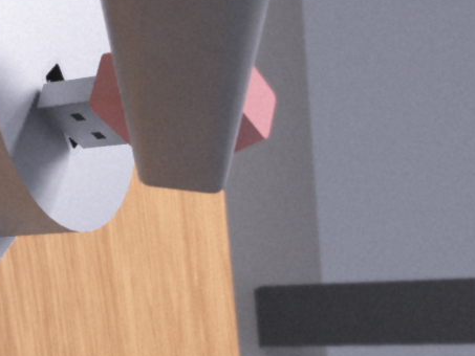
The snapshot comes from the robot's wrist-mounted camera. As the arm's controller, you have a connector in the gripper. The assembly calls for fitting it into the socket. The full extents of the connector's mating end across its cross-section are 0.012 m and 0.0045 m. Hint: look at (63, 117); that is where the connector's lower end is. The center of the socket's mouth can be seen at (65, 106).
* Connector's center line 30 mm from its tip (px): (228, 96)
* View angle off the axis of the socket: 61°
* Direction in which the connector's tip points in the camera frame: [-0.87, -0.04, 0.49]
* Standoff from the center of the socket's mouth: 1.2 mm
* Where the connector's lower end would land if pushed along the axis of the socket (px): (56, 118)
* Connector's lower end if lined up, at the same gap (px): (72, 106)

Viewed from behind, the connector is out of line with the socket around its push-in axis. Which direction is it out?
Counterclockwise

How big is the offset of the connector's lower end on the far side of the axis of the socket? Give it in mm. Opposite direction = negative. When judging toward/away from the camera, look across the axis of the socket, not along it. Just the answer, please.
-3.3

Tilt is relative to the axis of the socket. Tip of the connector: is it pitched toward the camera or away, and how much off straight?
Away, 10°
